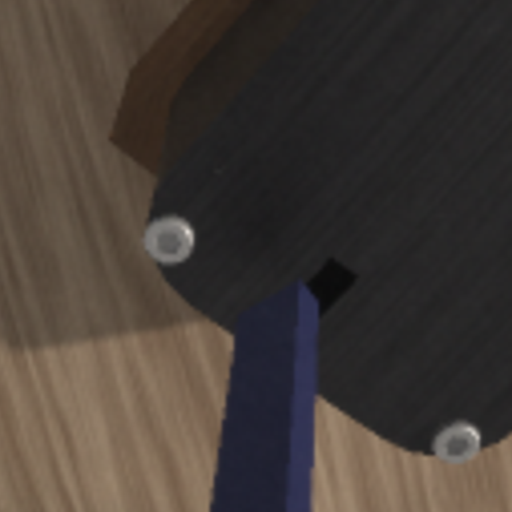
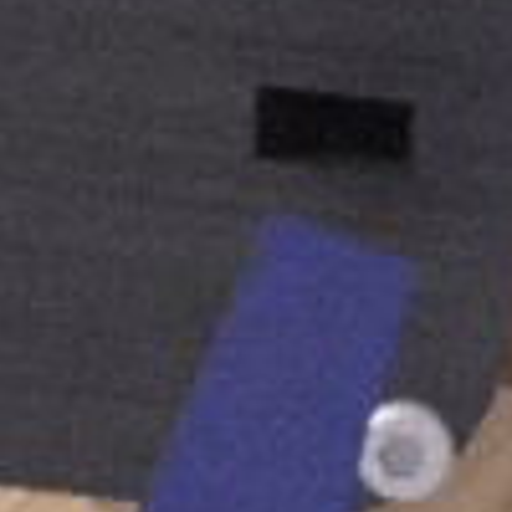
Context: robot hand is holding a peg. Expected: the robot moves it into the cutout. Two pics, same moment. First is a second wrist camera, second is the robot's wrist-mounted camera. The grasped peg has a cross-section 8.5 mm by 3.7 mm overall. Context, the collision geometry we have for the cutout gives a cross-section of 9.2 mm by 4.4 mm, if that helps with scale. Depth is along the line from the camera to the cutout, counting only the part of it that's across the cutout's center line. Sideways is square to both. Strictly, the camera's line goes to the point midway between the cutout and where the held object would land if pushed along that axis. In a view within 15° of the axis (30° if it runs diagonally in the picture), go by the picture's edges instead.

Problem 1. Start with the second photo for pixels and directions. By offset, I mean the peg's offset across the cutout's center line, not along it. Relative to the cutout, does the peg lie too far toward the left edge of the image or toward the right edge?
It lies too far toward the right edge.
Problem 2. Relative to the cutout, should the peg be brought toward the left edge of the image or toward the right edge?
It should be brought toward the left edge.
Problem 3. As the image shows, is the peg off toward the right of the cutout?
Yes
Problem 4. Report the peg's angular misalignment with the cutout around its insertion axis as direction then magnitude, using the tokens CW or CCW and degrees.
CW 16
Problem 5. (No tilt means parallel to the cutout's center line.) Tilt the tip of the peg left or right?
Right
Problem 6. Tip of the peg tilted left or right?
Left
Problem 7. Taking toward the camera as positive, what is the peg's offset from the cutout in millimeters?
-4 mm
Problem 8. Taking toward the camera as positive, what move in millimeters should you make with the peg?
4 mm
